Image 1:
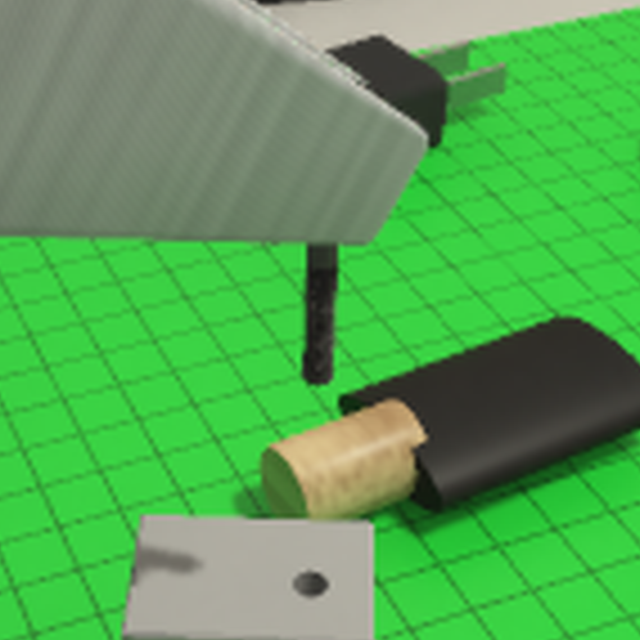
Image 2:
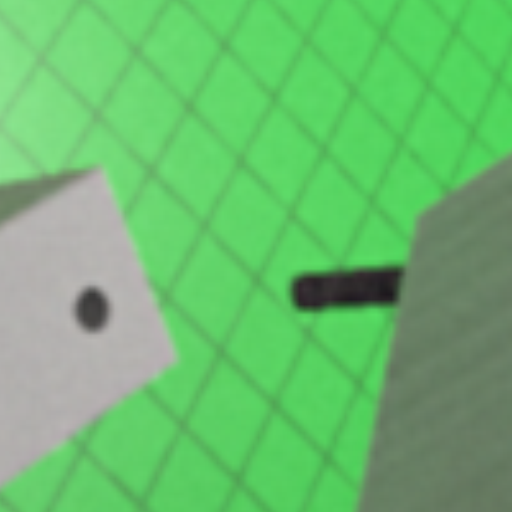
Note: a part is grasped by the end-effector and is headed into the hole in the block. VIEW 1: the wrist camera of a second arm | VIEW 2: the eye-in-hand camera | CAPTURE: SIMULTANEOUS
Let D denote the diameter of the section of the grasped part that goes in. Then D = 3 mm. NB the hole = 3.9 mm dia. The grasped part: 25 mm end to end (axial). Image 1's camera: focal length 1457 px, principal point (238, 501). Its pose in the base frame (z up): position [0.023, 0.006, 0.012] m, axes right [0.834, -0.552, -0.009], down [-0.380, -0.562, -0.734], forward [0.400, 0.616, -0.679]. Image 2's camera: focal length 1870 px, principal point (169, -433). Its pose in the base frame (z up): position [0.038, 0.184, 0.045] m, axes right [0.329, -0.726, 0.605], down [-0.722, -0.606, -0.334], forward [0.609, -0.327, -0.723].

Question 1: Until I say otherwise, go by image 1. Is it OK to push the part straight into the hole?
Yes. It's lined up and straight, so slide it straight in.
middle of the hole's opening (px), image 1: (310, 584)
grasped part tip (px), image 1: (317, 377)
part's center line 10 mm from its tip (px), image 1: (321, 290)
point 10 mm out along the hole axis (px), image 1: (312, 517)
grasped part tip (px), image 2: (301, 292)
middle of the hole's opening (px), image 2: (92, 309)
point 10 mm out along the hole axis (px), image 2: (159, 304)
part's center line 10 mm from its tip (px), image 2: (389, 285)
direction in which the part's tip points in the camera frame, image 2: [-0.60, 0.33, 0.72]
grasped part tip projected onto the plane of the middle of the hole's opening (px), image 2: (92, 309)
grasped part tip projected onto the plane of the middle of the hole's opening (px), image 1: (310, 584)
